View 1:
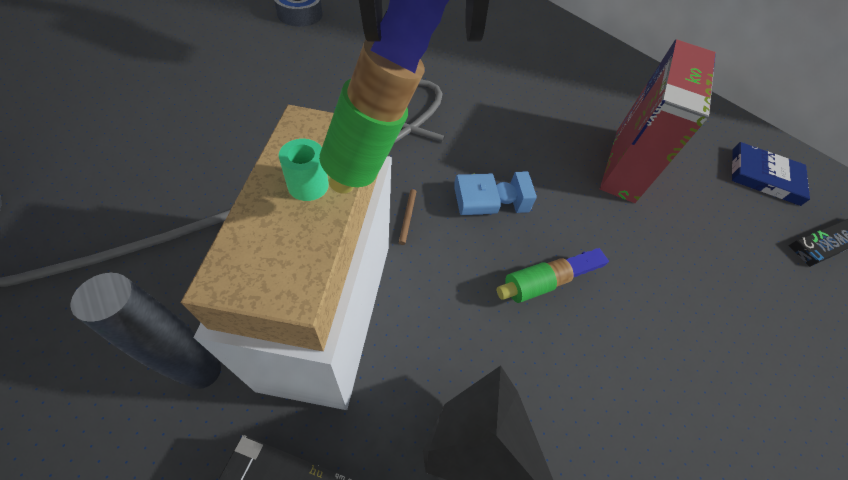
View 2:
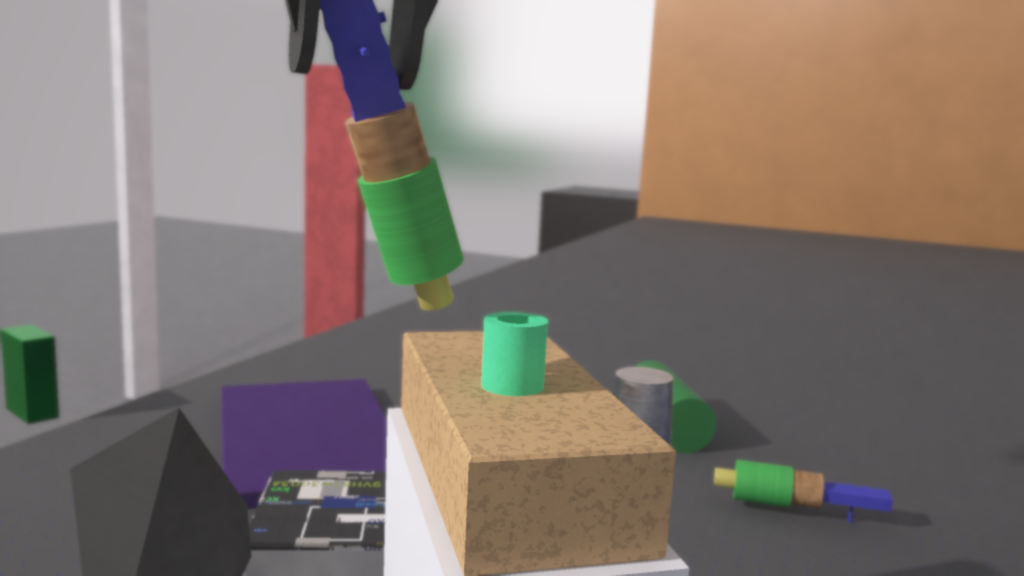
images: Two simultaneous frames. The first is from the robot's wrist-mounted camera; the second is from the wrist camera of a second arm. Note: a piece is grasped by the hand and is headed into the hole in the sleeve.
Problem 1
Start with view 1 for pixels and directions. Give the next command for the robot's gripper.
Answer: Tilt the piece's top 20 deg to the left, pivoting on its tip. Shift the piece 10 mm to the left and 16 mm further from the camera. Then slide it straight in.
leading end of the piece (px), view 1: [340, 184]
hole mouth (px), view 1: [301, 154]
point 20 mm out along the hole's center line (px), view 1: [290, 104]
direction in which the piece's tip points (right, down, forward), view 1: [-0.42, 0.55, 0.72]
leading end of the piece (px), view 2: [437, 303]
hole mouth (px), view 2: [516, 319]
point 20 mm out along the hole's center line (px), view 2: [520, 231]
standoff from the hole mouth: 1 mm
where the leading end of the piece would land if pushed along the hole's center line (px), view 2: [437, 309]
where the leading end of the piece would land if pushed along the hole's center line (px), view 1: [340, 187]

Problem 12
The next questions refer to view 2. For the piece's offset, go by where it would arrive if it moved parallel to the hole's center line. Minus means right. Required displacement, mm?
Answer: -18 mm

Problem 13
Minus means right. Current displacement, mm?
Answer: 18 mm
